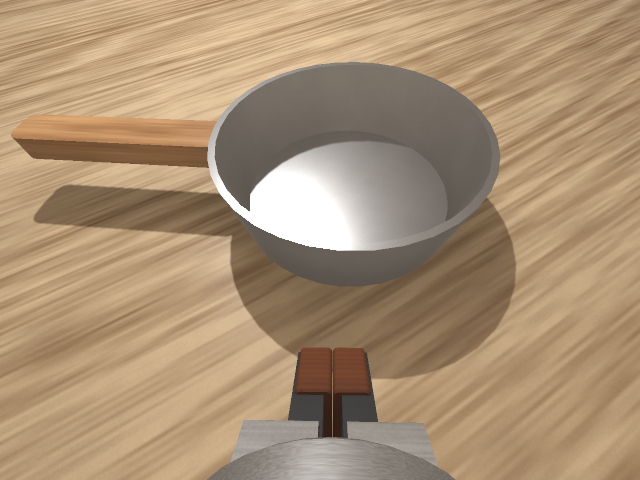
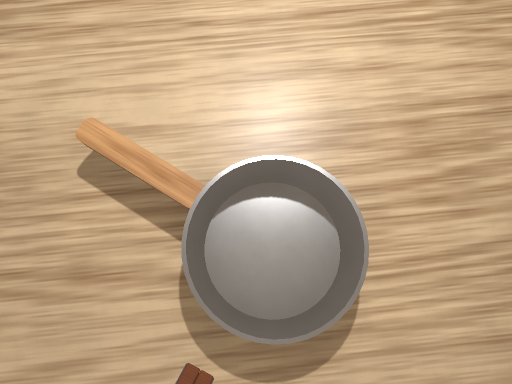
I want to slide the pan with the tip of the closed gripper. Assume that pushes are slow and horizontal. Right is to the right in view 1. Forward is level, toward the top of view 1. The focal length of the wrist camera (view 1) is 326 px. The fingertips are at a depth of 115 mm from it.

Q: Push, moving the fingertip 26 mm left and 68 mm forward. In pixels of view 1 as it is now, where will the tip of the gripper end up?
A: [274, 226]

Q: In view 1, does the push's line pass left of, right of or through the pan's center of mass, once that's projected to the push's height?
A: Left of it

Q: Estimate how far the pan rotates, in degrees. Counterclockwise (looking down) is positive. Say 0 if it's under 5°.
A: -13
